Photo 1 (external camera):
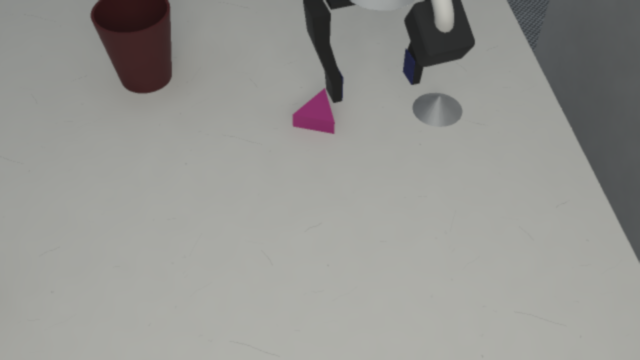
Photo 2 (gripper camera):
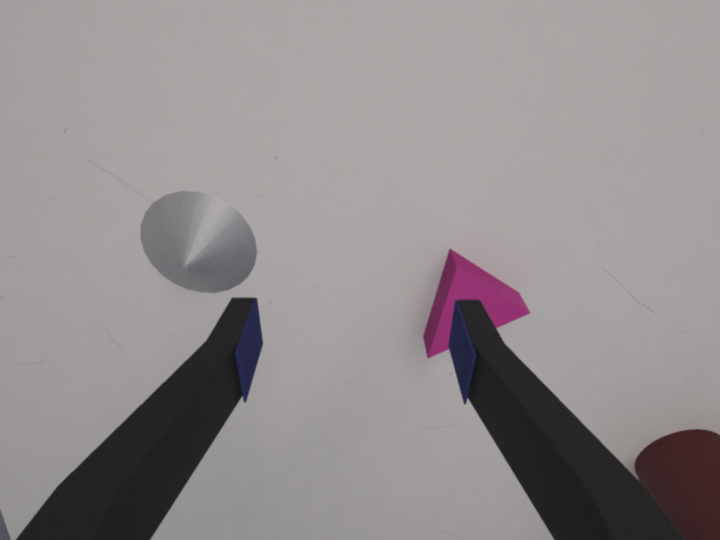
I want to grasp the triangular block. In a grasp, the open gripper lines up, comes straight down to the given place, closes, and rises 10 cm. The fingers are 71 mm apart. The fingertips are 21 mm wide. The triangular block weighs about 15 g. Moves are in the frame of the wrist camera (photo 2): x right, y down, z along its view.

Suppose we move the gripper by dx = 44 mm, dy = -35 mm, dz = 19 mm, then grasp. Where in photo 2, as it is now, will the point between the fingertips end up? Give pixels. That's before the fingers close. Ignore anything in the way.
(462, 232)

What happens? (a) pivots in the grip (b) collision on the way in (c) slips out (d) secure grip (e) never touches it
e
